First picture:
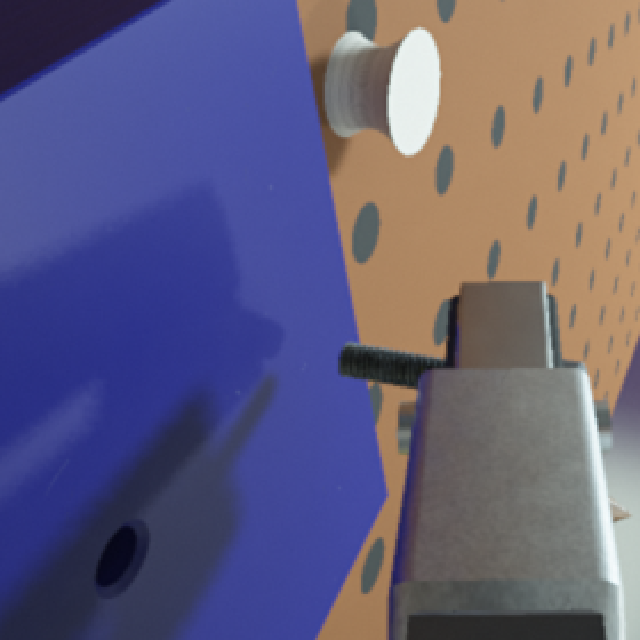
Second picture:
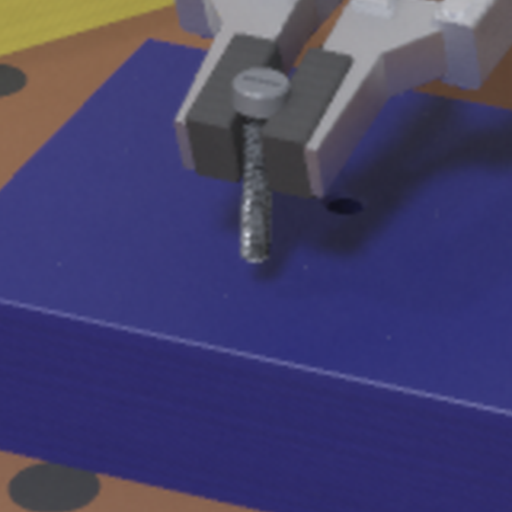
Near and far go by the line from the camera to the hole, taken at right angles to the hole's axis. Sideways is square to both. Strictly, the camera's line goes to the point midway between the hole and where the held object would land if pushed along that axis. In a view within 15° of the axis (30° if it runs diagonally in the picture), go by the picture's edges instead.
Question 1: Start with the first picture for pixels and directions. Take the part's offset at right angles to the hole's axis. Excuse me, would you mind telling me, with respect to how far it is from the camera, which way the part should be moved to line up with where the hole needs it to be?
Nearer the camera
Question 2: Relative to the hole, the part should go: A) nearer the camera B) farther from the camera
A
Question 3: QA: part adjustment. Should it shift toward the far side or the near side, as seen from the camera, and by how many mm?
Near side, 22 mm
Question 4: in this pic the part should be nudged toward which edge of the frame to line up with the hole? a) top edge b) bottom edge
b
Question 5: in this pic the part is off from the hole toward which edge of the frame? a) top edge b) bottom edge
a
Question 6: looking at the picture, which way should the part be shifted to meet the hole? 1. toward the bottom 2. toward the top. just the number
1
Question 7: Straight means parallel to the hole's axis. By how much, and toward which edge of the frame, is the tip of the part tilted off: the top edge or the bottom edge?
2° toward the bottom edge
